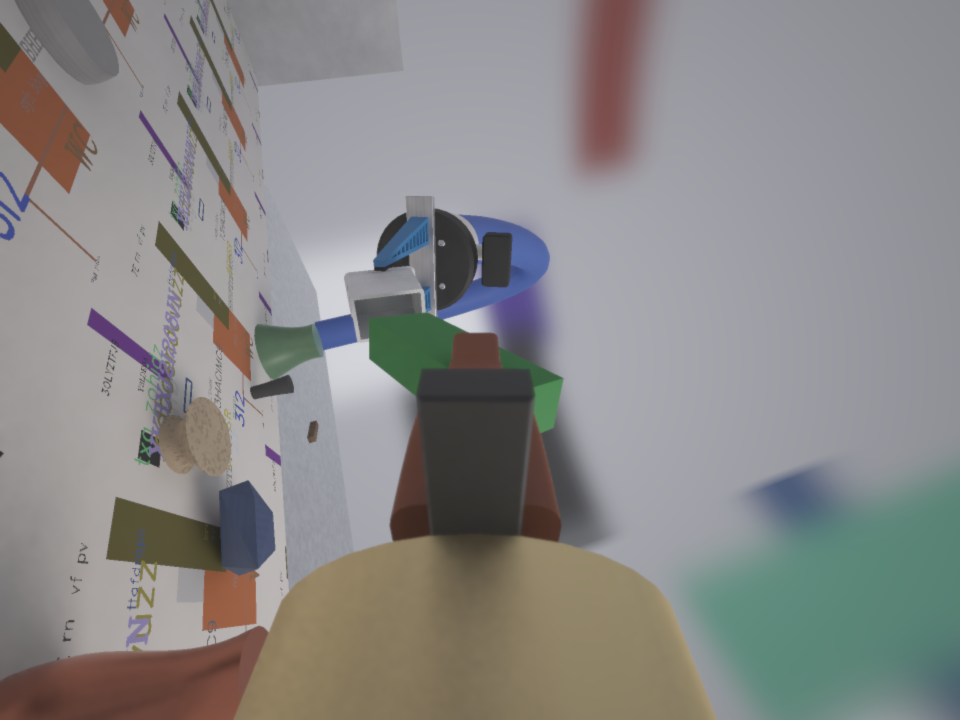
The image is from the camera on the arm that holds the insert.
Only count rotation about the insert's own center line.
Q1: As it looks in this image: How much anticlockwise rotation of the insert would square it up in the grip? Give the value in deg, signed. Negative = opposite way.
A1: 11

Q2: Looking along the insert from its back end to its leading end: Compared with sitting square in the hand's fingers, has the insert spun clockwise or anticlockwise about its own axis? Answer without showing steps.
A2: Clockwise
